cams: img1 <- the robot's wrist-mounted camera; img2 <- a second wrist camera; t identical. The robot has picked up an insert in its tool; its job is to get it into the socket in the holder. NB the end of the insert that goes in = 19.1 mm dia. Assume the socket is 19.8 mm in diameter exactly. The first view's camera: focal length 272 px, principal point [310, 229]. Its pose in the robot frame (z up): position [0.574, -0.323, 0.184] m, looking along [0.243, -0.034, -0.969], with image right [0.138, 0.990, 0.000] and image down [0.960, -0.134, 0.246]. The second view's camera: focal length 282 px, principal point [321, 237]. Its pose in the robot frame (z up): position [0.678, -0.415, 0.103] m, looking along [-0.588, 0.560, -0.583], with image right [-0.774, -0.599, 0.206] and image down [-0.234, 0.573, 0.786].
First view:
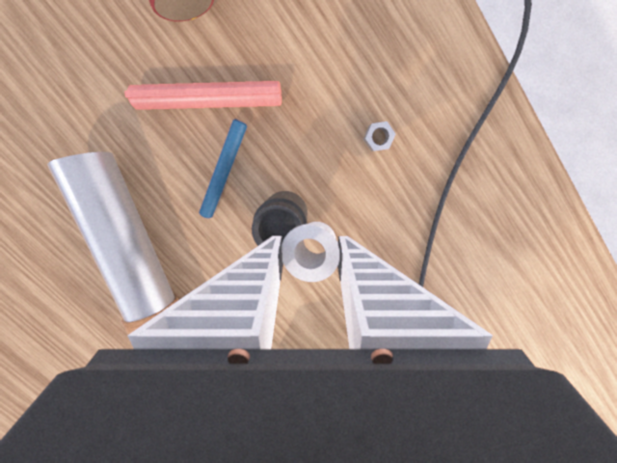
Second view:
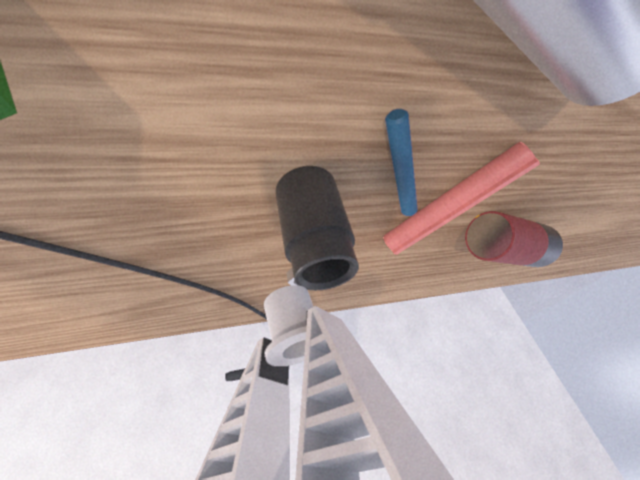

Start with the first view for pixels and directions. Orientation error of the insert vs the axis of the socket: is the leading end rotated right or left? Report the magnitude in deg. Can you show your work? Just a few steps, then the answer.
Leading end at [317, 240]
20 mm back along its center line: [310, 252]
If it were straight, that would be at [318, 253]
The difference has a component of 7.5 px left
At about 2.27 px/mm, that's 7.5 / 2.27 = 3.3 mm
Its back end leans asin(3.3 / 20) = 9° that way, so its leading end points right
=> right, 9°
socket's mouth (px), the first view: [277, 231]
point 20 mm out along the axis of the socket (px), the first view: [271, 242]
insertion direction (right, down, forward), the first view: [0.00, -0.25, 0.97]
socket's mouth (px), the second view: [327, 275]
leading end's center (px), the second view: [286, 299]
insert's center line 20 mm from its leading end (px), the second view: [299, 344]
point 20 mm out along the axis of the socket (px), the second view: [339, 323]
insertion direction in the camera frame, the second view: [-0.21, -0.79, 0.58]
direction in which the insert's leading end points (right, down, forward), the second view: [-0.32, -0.69, 0.65]
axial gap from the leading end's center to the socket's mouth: 1.7 mm
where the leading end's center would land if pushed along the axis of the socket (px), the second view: [286, 295]
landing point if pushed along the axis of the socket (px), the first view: [317, 239]

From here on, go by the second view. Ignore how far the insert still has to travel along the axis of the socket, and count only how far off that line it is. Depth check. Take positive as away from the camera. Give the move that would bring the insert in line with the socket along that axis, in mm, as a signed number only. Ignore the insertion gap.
-10.5

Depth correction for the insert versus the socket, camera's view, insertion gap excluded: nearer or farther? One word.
nearer
